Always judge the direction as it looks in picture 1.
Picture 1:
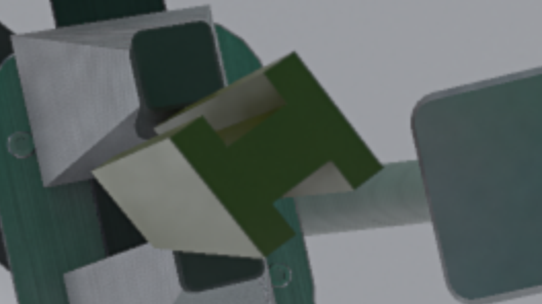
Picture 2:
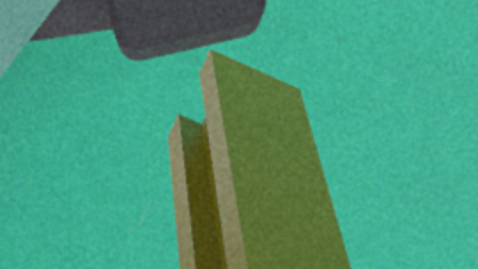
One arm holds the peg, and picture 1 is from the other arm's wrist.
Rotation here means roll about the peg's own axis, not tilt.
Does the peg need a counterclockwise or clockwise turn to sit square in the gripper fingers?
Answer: clockwise
